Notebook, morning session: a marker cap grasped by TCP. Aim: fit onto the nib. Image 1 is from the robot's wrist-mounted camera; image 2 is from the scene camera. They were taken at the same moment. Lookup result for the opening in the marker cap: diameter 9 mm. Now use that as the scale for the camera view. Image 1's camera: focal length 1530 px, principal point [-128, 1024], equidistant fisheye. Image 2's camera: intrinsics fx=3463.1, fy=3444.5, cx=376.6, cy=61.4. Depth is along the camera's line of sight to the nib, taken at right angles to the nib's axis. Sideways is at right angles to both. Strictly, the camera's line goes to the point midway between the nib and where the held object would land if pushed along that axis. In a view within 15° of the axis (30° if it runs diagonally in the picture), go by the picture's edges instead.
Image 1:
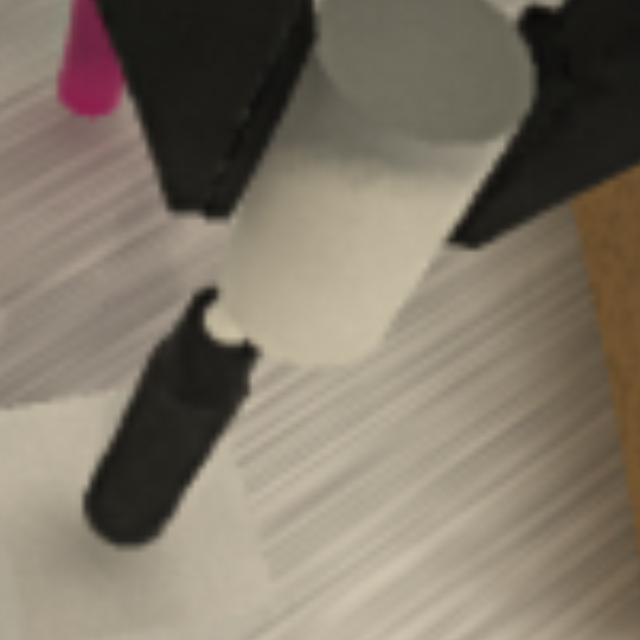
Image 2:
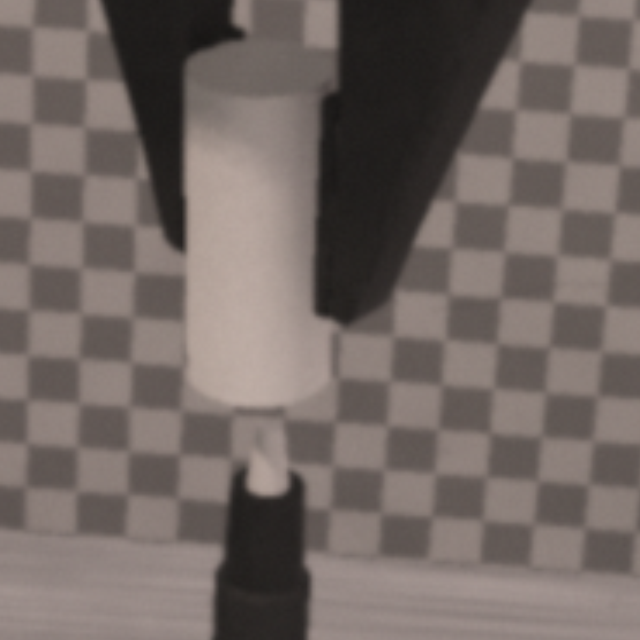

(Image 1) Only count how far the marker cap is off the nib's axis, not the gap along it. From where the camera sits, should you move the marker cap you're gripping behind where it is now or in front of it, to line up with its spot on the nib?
Behind
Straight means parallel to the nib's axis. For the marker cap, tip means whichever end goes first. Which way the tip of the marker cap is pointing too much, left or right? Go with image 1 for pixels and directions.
It points too much to the right.
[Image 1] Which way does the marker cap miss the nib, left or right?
right
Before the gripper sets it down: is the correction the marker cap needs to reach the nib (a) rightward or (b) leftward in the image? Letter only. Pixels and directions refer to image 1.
b
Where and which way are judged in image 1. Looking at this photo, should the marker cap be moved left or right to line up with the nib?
It should be moved left.
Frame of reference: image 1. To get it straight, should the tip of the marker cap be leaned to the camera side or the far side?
Lean it 2° to the camera side.
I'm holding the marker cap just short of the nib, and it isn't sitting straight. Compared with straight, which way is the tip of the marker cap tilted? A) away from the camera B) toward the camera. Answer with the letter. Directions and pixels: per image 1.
A
